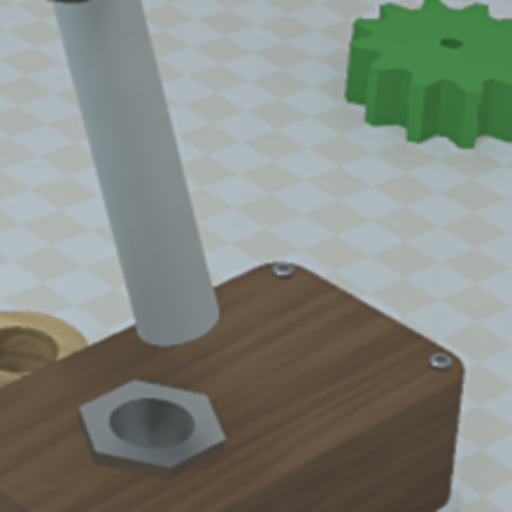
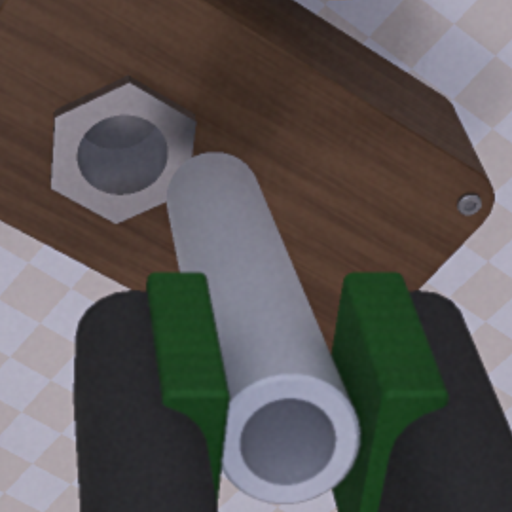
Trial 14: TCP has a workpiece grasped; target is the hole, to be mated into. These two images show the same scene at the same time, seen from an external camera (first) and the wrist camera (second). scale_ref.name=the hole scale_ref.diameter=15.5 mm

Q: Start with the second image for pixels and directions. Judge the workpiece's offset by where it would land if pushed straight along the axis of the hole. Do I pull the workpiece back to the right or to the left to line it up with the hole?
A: left

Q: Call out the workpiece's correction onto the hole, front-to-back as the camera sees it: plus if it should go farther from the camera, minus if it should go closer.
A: -3.4 mm

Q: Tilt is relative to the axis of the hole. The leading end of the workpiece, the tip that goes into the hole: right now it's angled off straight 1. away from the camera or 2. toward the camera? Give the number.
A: 1

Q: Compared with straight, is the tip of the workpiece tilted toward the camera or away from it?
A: The tip is tilted 16.1° away from the camera.
